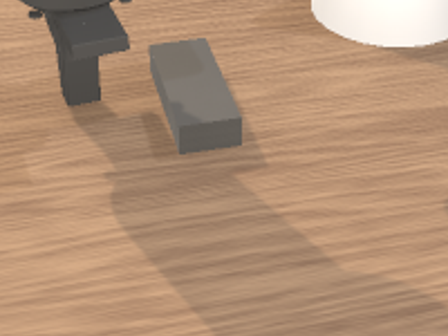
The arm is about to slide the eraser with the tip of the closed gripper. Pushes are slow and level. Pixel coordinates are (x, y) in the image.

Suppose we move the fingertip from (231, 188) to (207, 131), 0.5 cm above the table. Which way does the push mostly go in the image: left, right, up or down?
up

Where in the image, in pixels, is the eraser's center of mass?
(193, 93)

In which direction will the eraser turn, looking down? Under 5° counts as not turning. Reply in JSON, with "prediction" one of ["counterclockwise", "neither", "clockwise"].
{"prediction": "neither"}
